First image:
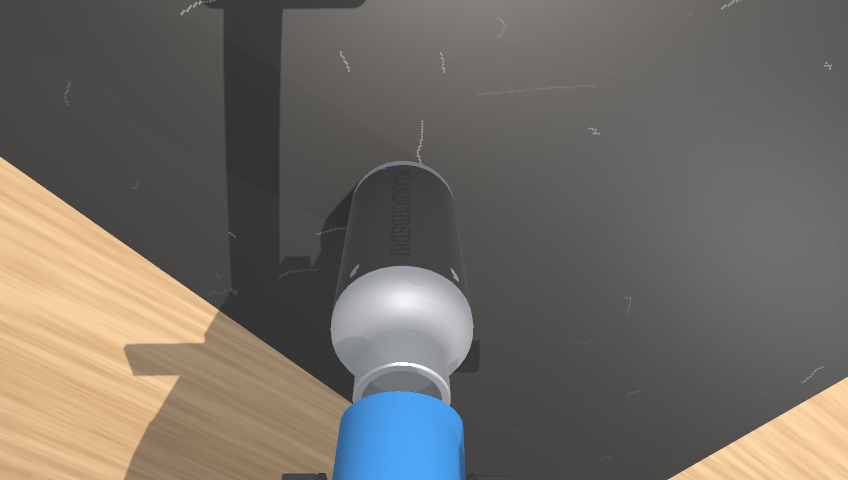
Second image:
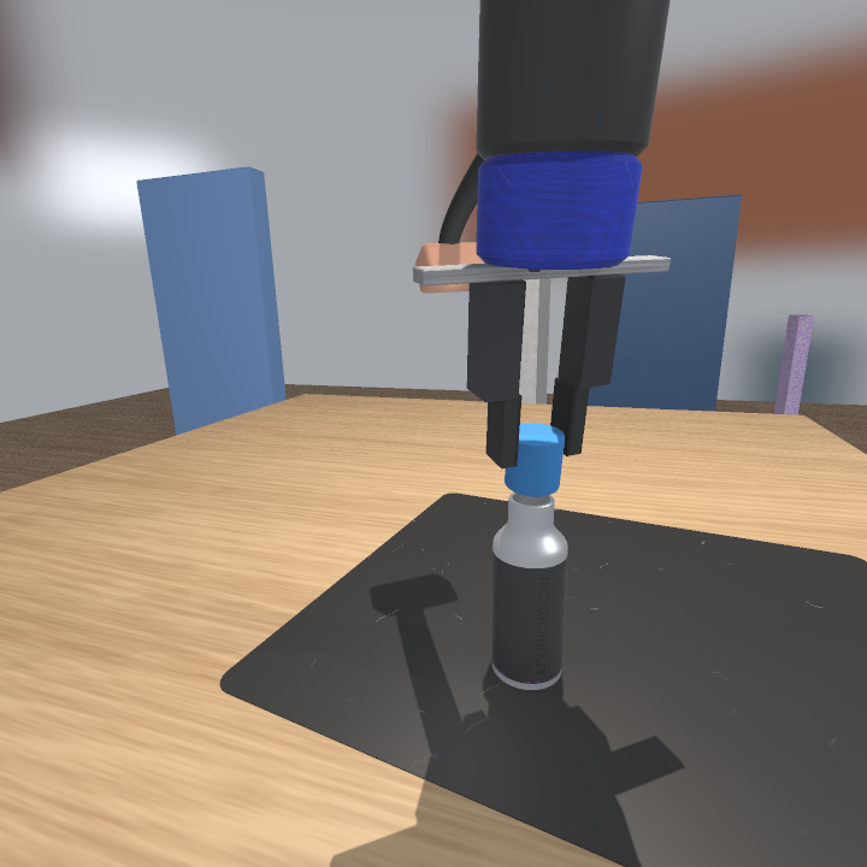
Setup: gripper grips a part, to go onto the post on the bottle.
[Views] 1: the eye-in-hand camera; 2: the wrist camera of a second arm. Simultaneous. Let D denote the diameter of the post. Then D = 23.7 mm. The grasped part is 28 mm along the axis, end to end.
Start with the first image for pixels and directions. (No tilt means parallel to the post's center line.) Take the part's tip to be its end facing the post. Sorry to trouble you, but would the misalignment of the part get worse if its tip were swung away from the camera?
No
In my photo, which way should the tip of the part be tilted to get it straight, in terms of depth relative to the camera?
Away from the camera
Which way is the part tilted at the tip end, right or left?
Right
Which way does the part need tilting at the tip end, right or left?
Left
